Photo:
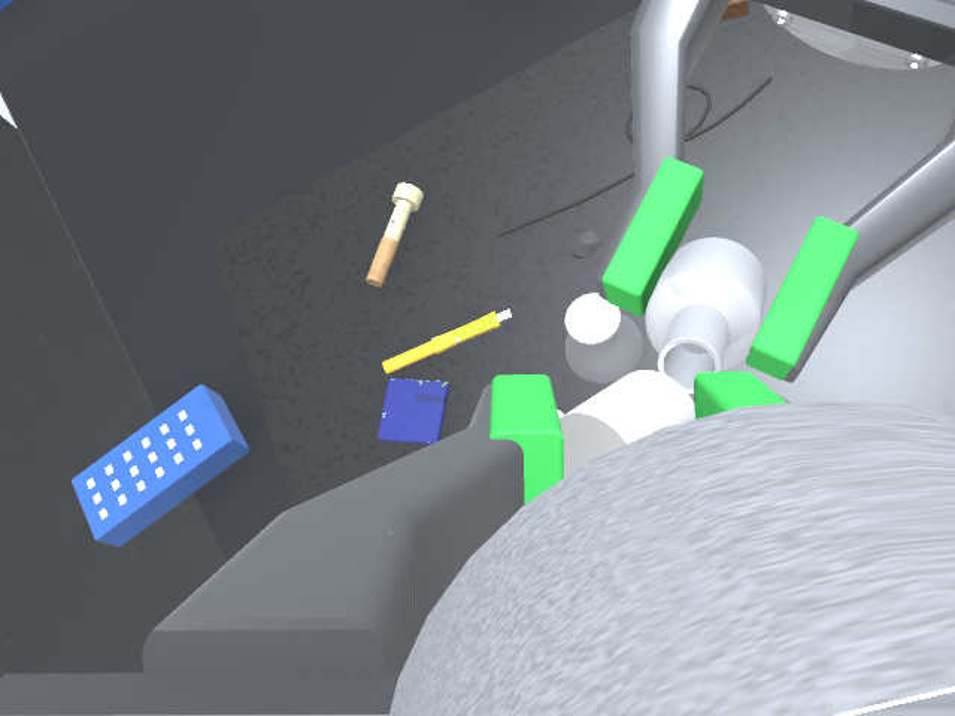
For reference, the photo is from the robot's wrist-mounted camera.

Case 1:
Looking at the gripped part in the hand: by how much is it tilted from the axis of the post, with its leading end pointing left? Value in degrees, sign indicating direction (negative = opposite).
-21
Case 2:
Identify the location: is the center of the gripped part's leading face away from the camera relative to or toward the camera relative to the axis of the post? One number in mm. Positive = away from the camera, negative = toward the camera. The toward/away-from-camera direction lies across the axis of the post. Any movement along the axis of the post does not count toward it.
-1.4
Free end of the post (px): x=688, y=366
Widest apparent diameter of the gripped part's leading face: 101 px
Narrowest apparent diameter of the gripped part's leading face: 78 px
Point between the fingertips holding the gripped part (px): x=621, y=426
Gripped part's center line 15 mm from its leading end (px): x=606, y=451
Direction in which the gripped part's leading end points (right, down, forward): [0.65, -0.32, 0.69]
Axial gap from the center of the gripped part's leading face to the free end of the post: 25.3 mm
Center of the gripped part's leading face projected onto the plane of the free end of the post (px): x=675, y=355
